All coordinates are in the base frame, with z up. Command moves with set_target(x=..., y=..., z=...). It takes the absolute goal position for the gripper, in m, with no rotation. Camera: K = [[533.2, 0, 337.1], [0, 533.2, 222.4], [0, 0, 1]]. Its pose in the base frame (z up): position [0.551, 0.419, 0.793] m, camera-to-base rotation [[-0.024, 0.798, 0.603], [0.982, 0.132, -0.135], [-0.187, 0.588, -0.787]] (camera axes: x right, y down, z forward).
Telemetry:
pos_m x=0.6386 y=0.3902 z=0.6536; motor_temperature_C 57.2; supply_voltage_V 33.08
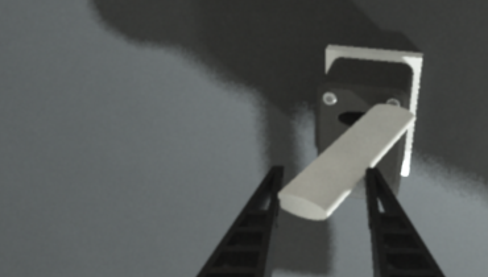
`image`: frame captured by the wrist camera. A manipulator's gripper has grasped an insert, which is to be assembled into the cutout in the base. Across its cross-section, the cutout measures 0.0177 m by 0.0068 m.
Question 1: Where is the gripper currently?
x=0.6386 y=0.3902 z=0.6536
